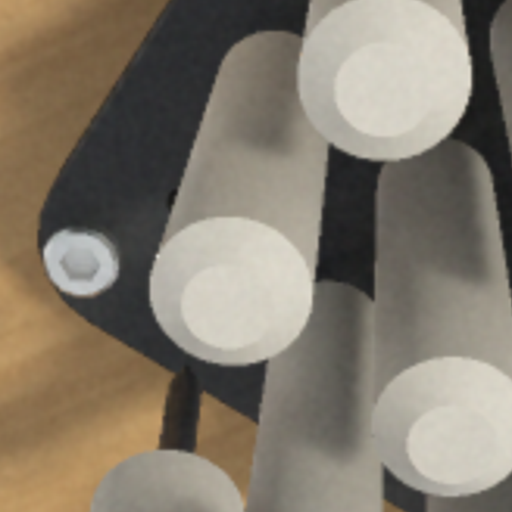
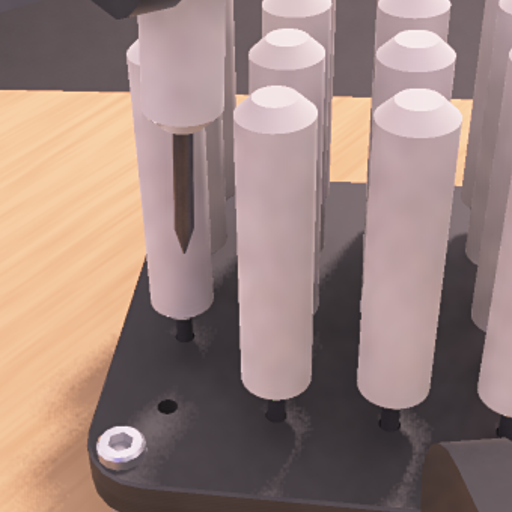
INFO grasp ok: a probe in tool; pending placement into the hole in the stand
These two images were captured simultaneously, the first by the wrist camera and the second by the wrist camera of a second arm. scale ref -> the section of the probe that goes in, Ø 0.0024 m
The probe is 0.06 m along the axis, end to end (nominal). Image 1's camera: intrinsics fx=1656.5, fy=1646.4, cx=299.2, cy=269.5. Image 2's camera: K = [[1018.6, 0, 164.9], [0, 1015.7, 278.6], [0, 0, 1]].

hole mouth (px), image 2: [167, 406]
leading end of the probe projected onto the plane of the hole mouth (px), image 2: [195, 408]
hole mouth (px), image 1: [183, 202]
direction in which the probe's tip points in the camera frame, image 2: [0.02, 0.81, 0.59]
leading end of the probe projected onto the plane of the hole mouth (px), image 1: [223, 226]
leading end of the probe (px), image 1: [187, 367]
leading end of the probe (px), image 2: [184, 252]
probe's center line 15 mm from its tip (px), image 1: [173, 477]
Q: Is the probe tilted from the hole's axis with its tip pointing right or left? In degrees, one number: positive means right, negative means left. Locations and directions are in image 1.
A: -3
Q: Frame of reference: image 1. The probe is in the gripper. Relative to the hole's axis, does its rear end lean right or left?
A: right
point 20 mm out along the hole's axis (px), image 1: [152, 300]
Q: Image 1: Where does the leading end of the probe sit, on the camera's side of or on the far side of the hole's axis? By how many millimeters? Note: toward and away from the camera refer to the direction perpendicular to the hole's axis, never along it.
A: far side, 1.1 mm
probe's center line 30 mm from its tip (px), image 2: [181, 16]
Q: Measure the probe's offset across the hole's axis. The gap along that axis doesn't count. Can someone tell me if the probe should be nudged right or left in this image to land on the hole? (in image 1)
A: It should be nudged left.
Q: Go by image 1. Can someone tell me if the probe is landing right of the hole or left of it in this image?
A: It's landing right of it.
